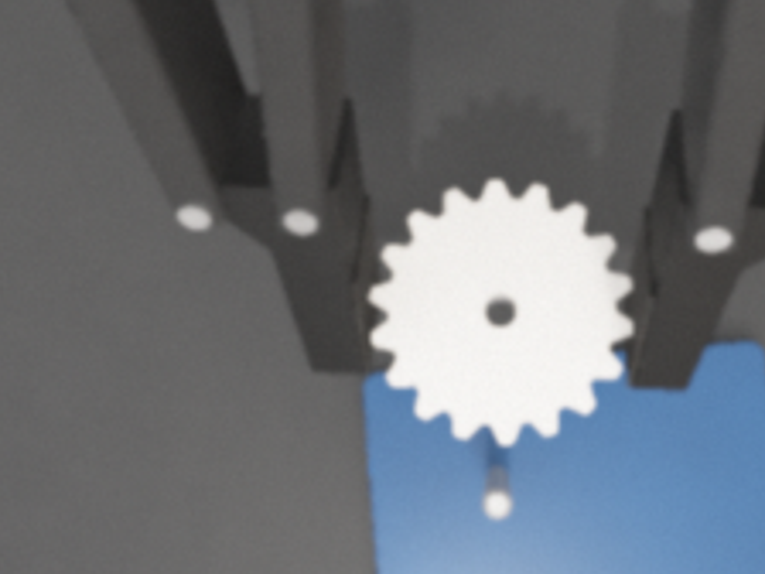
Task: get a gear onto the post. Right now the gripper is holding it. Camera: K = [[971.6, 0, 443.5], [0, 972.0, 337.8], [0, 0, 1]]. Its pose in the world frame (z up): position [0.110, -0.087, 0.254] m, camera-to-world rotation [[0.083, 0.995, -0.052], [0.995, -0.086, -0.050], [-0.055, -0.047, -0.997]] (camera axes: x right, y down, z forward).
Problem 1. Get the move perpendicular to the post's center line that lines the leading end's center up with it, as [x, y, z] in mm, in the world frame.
[35.9, -3.7, 0.0]
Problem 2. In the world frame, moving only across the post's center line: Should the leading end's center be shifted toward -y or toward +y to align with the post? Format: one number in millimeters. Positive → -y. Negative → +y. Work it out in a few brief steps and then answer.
Move to the right ≈ -0.7 mm, along [0.08, 1.00, 0.00]
Move toward the bottom of the picture ≈ 36.1 mm, along [1.00, -0.08, 0.00]
y: -0.7 × 1.0 + 36.1 × -0.08 = -3.6 mm
So: 3.6
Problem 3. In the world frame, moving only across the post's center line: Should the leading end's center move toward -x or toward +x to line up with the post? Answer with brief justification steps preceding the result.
Move to the right ≈ -0.7 mm, along [0.08, 1.00, 0.00]
Move toward the bottom of the picture ≈ 36.1 mm, along [1.00, -0.08, 0.00]
x: -0.7 × 0.08 + 36.1 × 1.0 = 36.0 mm
So: +x
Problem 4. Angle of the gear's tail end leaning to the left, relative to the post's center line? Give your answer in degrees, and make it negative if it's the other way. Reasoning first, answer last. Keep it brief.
Leading end at [500, 316]
10 mm back along its center line: [500, 313]
If it were straight, that would be at [500, 313]
The difference has a component of 0.0 px to the right
At about 5.66 px/mm, that's 0.0 / 5.66 = 0.0 mm
Its tail end leans asin(0.0 / 10) = 0° that way
So: 0
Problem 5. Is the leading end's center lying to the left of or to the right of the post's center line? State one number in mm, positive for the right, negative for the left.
0.7
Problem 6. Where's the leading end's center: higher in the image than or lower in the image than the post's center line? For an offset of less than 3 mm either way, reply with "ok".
Higher
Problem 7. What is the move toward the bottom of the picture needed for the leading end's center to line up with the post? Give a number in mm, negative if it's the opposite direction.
36.1
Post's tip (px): [497, 504]
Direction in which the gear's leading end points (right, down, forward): [0.05, 0.05, 1.00]
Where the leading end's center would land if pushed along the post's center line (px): [500, 320]
